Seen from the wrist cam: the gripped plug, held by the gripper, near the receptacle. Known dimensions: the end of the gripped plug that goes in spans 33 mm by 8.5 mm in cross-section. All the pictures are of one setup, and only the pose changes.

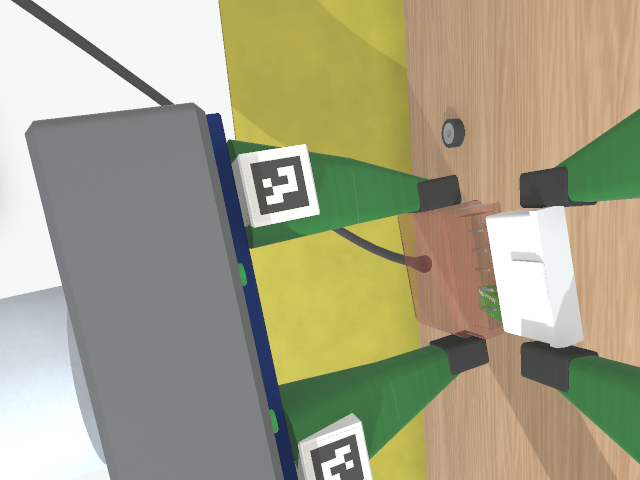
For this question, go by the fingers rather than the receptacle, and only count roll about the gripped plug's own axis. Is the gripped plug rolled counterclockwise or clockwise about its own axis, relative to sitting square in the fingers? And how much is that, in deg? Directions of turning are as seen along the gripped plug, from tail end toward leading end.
counterclockwise, 11.3°
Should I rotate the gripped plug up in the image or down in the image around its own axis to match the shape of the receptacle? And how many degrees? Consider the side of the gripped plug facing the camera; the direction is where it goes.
0.0°
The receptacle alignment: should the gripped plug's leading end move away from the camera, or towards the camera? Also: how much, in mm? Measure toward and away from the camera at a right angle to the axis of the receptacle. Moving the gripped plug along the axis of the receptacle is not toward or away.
away, 0.1 mm
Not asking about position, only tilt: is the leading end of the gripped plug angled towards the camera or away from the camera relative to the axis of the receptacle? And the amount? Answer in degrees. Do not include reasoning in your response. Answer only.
towards, 0.3°
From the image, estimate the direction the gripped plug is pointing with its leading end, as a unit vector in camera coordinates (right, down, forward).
[-0.36, -0.01, 0.93]
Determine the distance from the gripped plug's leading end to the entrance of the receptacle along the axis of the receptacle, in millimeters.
5.3 mm

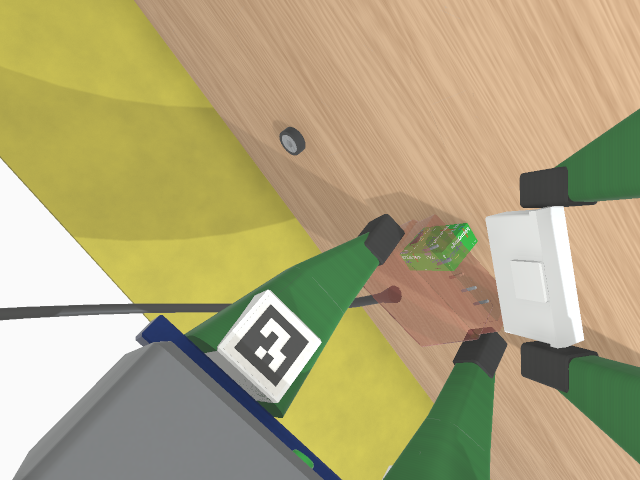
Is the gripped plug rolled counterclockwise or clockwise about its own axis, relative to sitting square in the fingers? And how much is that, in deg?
counterclockwise, 11.5°
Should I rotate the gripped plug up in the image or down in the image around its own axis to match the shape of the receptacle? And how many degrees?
down, 31.4°
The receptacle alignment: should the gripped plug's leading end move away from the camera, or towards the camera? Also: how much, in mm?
towards, 1.8 mm
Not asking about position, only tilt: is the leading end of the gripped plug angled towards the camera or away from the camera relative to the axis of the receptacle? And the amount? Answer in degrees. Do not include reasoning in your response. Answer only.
away, 13.0°
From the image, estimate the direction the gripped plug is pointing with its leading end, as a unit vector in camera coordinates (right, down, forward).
[-0.35, -0.01, 0.94]
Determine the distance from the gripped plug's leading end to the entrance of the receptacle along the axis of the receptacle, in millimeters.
11.6 mm

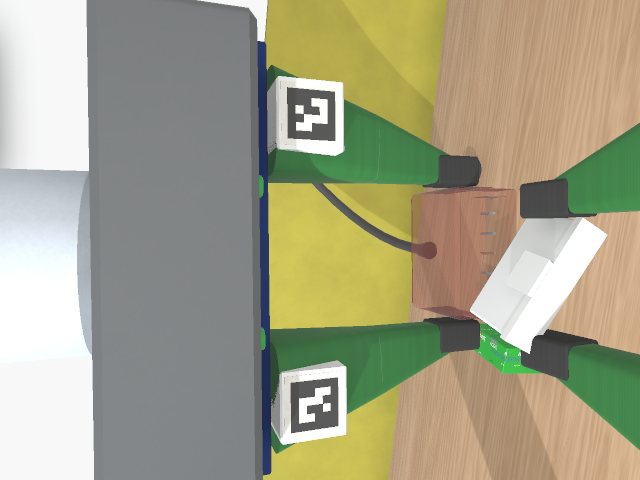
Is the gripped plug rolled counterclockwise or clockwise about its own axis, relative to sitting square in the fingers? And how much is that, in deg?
clockwise, 28.3°
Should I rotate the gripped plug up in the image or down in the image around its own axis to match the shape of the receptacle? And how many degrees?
down, 27.4°
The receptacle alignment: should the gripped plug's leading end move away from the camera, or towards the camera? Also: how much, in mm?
away, 0.7 mm
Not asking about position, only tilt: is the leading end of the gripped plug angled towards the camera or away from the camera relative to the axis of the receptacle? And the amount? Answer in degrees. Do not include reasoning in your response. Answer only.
away, 7.2°
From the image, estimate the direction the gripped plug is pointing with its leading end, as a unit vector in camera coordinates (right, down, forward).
[-0.21, -0.23, 0.95]
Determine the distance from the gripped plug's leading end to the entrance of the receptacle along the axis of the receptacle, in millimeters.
5.7 mm

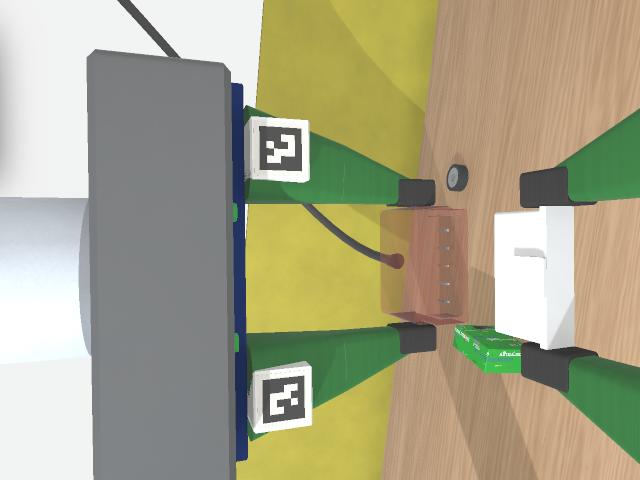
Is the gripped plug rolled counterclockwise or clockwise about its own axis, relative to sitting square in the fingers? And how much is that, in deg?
0.0°
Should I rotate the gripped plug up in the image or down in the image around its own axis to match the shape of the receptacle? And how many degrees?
0.0°
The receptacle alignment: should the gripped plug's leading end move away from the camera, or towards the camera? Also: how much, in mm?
0.0 mm
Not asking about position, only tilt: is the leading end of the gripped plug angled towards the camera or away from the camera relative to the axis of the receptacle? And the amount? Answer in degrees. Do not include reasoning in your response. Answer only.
0.0°
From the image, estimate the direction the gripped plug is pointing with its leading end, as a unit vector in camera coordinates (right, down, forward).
[-0.35, -0.01, 0.94]
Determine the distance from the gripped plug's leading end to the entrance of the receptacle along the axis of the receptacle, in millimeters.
24.5 mm

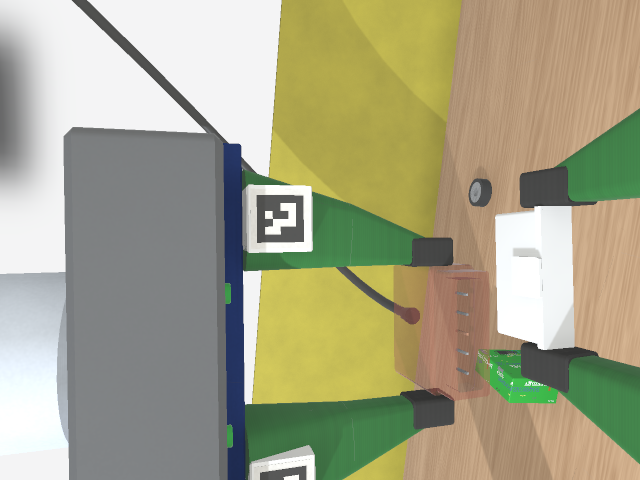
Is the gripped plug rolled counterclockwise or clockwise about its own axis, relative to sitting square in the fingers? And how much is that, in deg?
0.0°
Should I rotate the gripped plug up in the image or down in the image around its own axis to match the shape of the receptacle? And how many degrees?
0.0°
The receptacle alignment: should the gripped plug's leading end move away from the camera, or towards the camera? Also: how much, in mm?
0.0 mm
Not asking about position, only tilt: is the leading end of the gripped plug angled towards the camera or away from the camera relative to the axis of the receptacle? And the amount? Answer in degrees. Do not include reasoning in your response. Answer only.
away, 3.3°
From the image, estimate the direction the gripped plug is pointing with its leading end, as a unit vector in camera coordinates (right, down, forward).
[-0.26, 0.02, 0.97]
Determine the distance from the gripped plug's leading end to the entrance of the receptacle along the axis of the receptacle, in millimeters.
10.9 mm

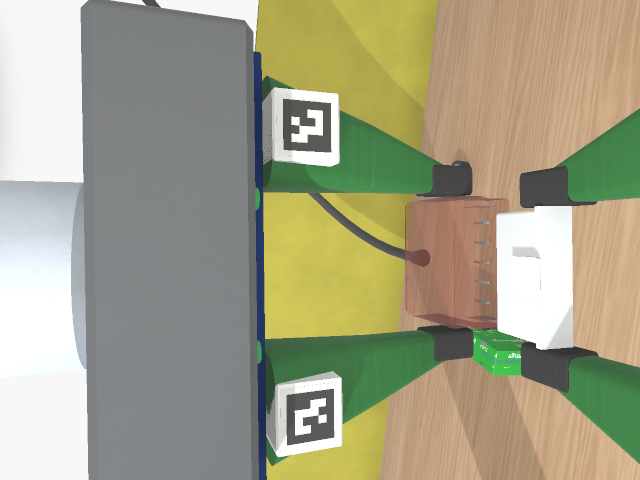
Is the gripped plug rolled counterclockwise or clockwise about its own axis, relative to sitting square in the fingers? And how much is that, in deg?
0.0°
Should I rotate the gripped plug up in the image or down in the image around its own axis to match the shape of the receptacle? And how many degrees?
0.0°
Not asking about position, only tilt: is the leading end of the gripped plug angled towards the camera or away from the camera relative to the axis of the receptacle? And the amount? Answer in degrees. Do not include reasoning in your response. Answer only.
away, 8.8°
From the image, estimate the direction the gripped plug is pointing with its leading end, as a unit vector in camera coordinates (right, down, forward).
[-0.23, 0.00, 0.97]
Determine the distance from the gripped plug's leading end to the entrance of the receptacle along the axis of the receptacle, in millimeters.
7.0 mm

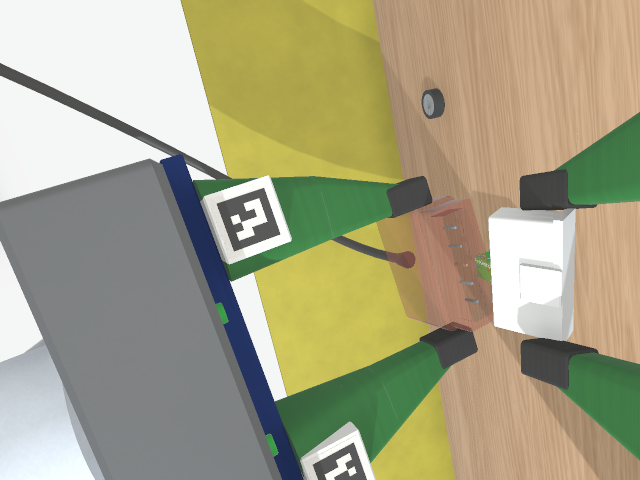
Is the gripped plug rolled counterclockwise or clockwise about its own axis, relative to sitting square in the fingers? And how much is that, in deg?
counterclockwise, 21.1°
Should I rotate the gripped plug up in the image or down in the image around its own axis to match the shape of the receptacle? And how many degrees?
up, 0.3°
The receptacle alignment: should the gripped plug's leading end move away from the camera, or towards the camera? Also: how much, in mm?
away, 0.2 mm
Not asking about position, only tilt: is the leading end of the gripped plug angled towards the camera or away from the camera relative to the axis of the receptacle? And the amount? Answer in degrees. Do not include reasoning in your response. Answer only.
towards, 25.5°
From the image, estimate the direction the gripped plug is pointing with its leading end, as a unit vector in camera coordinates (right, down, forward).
[-0.71, -0.12, 0.69]
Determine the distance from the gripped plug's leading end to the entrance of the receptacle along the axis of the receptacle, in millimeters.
11.5 mm

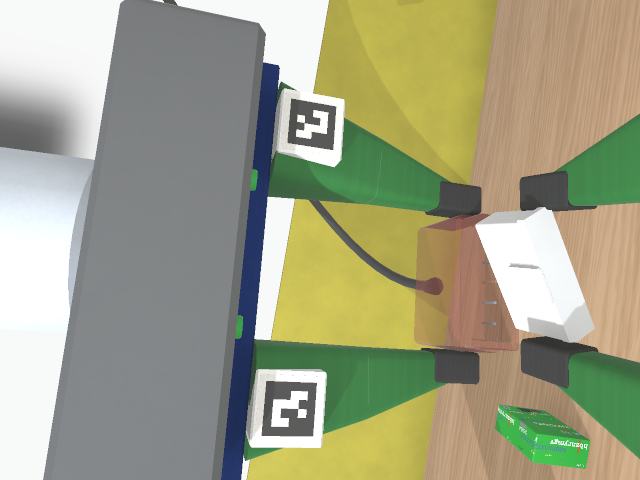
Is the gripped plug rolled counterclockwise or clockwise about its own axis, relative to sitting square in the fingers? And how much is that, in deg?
counterclockwise, 25.7°
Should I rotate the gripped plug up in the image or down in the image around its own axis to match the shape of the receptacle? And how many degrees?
up, 33.4°
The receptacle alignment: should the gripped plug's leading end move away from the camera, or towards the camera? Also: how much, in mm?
towards, 0.6 mm
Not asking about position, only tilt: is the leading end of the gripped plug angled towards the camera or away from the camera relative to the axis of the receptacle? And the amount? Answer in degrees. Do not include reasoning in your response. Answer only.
towards, 4.0°
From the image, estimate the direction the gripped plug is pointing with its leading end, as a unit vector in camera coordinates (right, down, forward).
[-0.35, -0.01, 0.94]
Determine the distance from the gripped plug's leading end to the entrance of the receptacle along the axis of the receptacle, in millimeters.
2.8 mm
